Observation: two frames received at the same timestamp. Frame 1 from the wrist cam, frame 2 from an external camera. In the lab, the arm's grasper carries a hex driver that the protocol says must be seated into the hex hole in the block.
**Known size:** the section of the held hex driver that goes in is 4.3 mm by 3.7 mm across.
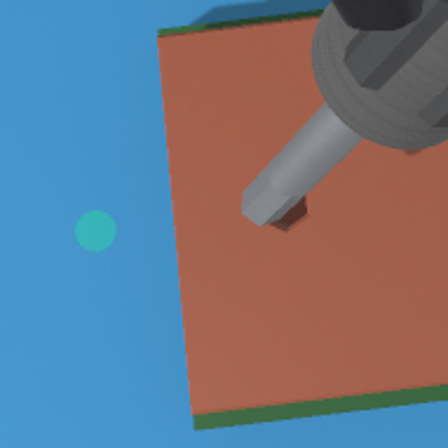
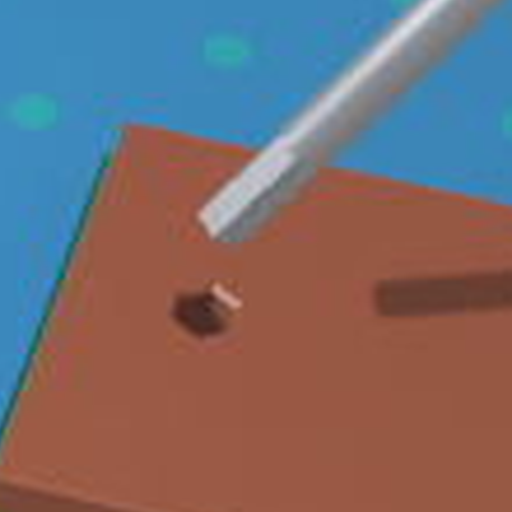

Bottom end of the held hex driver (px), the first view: (261, 206)
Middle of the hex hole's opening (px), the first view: (284, 203)
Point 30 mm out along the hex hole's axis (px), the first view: (187, 185)
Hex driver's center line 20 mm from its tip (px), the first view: (327, 138)
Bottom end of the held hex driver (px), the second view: (218, 226)
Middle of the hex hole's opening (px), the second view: (206, 310)
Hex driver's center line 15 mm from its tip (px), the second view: (347, 104)
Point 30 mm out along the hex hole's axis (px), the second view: (235, 21)
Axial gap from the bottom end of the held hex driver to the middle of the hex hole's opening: 10.3 mm
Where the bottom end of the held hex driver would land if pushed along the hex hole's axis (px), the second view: (209, 319)
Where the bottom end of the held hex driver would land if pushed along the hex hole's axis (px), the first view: (289, 211)
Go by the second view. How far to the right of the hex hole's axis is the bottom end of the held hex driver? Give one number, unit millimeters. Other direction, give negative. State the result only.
0.3
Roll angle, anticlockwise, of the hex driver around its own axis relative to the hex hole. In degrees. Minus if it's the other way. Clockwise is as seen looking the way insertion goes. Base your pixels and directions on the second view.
-9
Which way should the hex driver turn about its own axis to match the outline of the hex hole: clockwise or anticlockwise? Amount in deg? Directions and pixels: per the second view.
9 degrees anticlockwise
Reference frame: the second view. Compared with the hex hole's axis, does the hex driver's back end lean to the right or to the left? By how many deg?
34 degrees right
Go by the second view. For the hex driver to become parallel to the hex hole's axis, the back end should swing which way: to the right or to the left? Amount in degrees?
34 degrees left
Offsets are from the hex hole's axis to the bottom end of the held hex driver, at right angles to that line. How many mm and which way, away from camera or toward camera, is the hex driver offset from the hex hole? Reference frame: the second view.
0.9 mm toward the camera.
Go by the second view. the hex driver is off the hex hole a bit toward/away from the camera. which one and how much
toward, 0.9 mm
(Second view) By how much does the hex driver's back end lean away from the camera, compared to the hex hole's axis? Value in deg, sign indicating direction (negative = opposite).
7
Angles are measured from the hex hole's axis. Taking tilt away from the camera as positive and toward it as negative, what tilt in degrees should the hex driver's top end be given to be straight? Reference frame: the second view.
-7°
